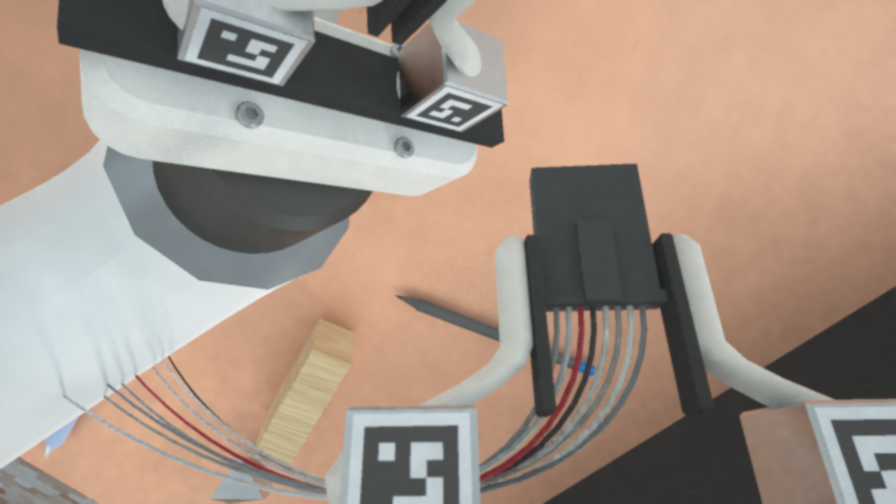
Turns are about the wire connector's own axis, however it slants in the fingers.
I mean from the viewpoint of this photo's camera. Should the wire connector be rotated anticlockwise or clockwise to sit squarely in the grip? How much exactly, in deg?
clockwise, 4°
